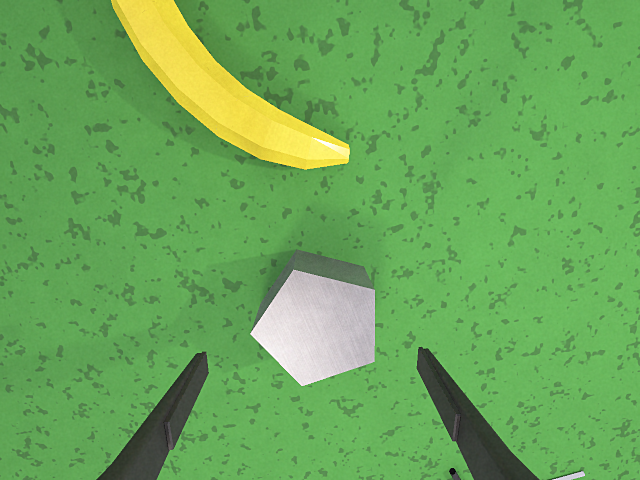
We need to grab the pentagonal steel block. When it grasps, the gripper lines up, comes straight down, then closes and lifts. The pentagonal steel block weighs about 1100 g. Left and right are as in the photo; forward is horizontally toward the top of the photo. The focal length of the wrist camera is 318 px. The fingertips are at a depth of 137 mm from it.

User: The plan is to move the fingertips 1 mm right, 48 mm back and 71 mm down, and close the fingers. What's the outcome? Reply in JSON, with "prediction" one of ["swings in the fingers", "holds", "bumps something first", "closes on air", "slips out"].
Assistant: {"prediction": "slips out"}

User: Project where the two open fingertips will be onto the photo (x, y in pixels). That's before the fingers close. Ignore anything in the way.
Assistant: (248, 356) and (380, 353)

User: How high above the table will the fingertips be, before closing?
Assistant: 11 mm

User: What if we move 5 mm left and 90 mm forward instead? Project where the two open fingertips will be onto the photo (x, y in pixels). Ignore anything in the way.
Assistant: (170, 139) and (424, 138)

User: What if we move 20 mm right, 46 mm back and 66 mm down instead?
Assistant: (274, 357) and (408, 354)

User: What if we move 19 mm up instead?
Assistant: (192, 394) and (433, 388)

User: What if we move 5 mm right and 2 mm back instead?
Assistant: (221, 365) and (429, 360)

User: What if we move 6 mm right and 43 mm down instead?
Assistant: (243, 312) and (403, 309)

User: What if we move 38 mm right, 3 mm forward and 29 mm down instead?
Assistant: (298, 319) and (471, 316)

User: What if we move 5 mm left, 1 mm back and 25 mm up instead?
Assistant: (170, 410) and (425, 403)
